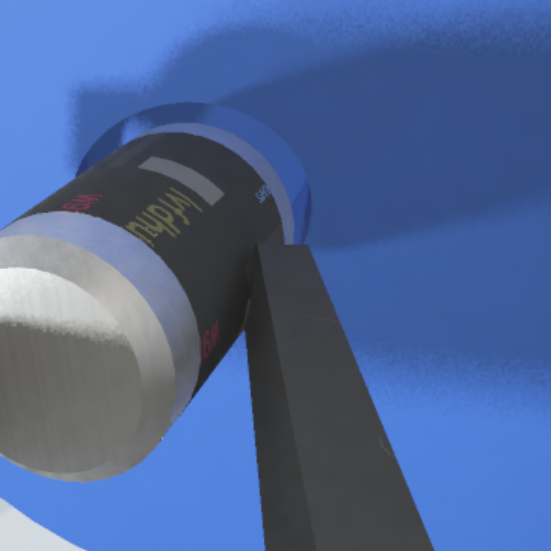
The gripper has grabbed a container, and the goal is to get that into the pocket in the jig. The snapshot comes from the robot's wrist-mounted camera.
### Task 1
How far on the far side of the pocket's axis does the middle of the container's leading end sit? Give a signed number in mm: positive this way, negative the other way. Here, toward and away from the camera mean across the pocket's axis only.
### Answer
-5.2

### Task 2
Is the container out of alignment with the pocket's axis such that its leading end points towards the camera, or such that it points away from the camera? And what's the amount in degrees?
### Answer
11 degrees away

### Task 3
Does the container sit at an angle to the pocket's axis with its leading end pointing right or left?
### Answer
right

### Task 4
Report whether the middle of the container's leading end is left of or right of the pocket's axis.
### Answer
right

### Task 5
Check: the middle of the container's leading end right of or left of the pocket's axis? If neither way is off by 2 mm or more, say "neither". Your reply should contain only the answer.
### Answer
neither

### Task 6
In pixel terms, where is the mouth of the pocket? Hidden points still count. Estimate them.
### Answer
(188, 212)

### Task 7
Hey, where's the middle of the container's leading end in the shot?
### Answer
(196, 219)

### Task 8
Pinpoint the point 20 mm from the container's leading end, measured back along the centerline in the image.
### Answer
(128, 285)

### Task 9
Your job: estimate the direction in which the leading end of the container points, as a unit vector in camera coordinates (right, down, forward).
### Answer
[0.47, -0.42, 0.78]

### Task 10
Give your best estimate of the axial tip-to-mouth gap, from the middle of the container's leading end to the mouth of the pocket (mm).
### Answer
9.8

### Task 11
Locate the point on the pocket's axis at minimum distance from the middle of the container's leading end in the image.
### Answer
(182, 257)

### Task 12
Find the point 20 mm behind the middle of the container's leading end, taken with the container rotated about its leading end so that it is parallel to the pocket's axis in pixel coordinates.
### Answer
(183, 328)

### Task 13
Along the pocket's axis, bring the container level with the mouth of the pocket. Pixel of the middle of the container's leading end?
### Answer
(201, 175)
